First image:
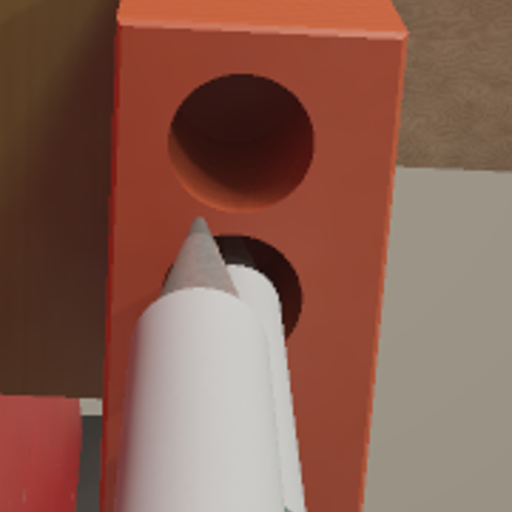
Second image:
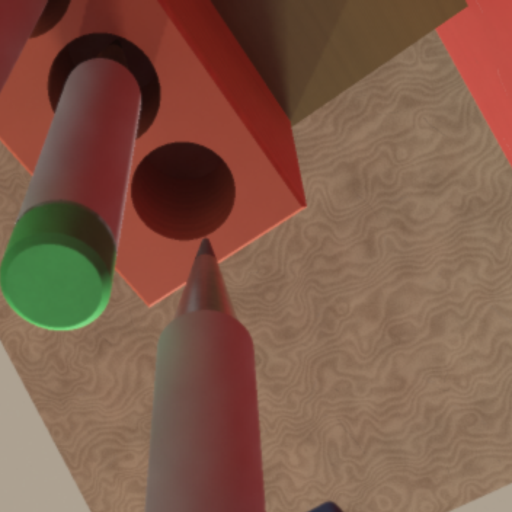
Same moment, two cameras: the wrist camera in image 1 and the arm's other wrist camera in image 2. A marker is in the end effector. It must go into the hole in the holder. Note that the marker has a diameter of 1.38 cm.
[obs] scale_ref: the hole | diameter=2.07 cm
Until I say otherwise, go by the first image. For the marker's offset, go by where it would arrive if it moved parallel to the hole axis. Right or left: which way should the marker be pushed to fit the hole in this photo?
It should be pushed to the right.
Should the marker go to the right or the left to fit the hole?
It should go to the right.
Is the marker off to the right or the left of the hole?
It's off to the left.
